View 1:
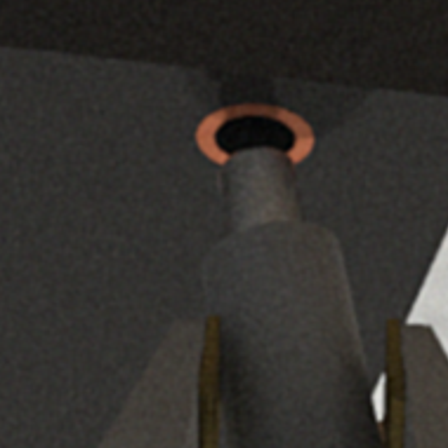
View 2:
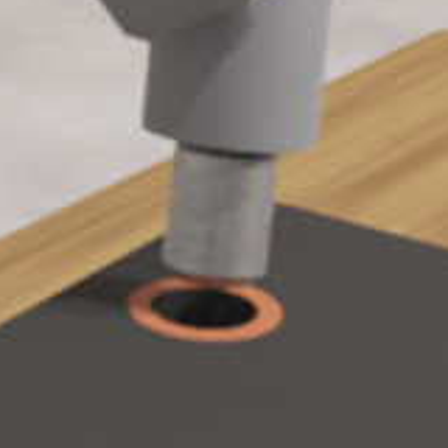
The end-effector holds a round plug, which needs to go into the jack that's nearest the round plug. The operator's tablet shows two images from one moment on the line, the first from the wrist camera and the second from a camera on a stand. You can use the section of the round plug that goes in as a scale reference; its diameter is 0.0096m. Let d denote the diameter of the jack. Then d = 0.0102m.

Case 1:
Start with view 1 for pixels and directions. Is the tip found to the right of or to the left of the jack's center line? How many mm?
0 mm

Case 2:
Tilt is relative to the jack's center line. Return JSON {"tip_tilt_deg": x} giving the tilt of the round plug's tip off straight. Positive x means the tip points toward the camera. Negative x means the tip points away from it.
{"tip_tilt_deg": -2}

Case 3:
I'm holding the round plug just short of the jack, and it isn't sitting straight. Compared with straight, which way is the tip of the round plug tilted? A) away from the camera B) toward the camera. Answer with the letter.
A

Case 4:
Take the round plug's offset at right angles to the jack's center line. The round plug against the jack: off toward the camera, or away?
away

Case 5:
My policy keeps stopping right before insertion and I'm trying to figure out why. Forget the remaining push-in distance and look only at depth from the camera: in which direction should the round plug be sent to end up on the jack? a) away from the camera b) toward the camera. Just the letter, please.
b

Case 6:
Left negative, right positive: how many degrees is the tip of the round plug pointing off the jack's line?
-11°
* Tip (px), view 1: (253, 162)
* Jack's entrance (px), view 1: (255, 138)
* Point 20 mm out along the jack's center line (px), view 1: (248, 282)
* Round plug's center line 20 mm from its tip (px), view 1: (279, 305)
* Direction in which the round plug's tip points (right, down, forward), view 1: [-0.17, -0.72, 0.67]
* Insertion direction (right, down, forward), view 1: [0.02, -0.74, 0.67]
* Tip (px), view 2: (212, 279)
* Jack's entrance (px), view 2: (204, 308)
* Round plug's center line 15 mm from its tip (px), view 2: (229, 123)
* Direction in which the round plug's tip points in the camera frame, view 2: [-0.08, 0.98, 0.16]
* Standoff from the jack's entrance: 3 mm
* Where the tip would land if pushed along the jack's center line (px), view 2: (210, 310)
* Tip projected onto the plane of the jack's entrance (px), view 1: (254, 141)
